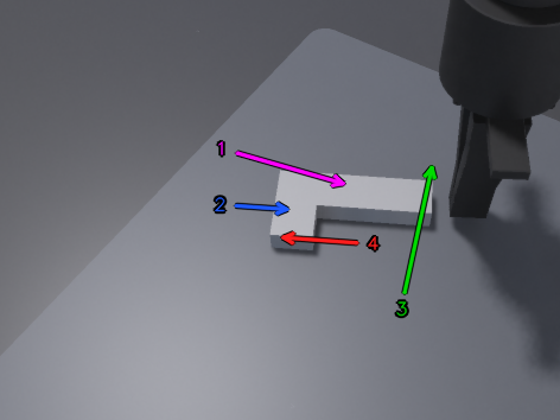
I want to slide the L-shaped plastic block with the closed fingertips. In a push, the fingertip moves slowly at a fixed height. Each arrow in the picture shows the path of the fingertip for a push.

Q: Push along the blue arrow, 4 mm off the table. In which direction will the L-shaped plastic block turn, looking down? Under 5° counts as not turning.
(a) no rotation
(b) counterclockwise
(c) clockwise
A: a
